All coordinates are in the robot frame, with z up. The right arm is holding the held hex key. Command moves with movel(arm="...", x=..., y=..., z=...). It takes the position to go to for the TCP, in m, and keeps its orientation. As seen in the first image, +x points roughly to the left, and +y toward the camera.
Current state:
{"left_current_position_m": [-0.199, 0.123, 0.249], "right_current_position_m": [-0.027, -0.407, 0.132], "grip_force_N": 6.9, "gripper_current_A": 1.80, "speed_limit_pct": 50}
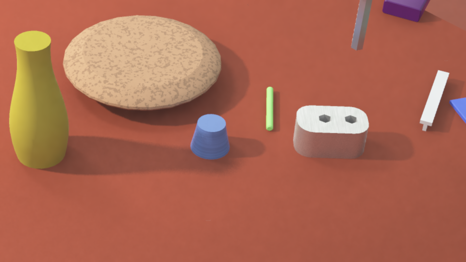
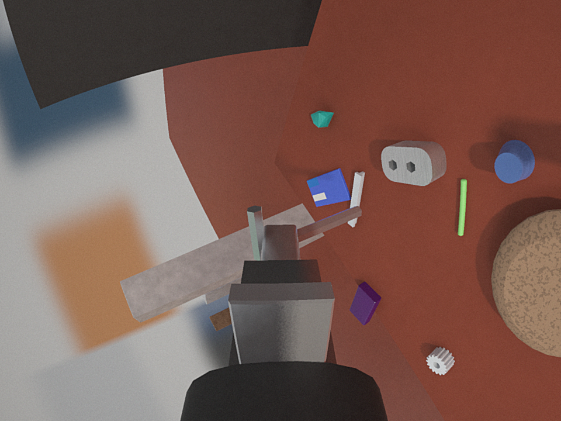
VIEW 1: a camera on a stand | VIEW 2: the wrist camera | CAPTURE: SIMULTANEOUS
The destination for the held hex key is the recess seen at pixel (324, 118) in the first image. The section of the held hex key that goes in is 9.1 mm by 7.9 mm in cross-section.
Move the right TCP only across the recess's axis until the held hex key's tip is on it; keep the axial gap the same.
movel(arm="right", x=-0.010, y=-0.383, z=0.132)
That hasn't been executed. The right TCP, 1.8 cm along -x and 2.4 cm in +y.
movel(arm="right", x=-0.045, y=-0.383, z=0.132)
